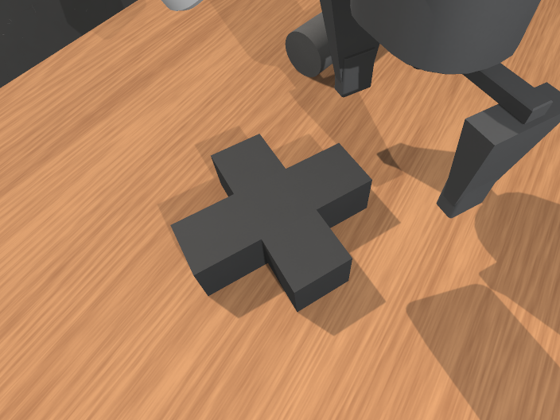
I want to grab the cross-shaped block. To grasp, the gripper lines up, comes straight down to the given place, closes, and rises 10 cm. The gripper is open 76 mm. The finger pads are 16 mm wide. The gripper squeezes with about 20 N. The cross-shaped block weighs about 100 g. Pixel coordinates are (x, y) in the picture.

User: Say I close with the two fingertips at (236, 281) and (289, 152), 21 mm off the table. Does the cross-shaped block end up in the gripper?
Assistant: Yes
